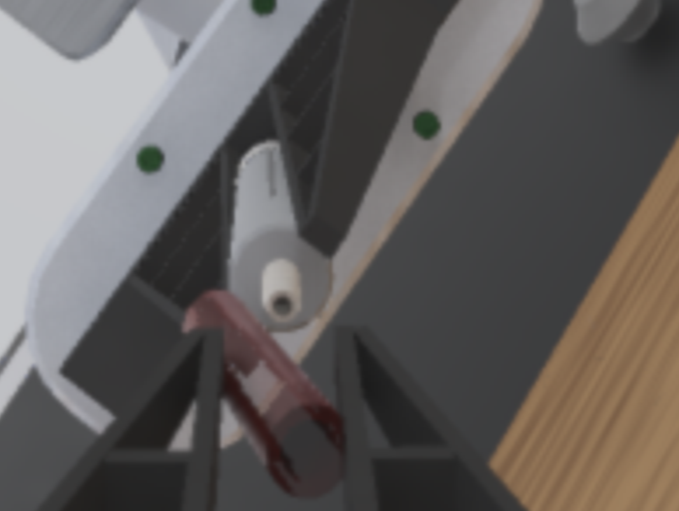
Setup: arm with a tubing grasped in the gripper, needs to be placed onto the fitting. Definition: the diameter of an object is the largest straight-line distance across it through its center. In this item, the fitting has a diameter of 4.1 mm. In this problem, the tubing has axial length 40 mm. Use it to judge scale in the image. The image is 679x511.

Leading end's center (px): (216, 324)
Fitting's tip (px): (282, 306)
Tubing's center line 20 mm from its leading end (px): (256, 378)

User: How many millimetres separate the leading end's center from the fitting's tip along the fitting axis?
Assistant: Hard to tell from nearly end-on: roughly 0 to 7 mm. A look from the side would settle it.
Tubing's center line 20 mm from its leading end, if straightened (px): (209, 379)
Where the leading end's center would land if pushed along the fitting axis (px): (217, 317)

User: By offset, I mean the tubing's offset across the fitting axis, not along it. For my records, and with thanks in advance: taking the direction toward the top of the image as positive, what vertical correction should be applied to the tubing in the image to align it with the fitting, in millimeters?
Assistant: +1.0 mm

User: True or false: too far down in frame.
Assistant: True

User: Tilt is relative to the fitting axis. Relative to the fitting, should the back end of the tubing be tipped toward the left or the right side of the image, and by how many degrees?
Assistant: Toward the left side, 11.6 degrees
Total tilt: 11.6°
